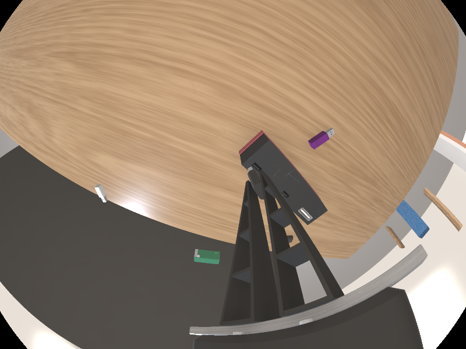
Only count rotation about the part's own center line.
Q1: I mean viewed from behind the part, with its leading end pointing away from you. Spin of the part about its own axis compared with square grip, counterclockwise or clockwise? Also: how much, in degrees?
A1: clockwise, 14 deg
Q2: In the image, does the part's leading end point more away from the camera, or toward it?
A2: away
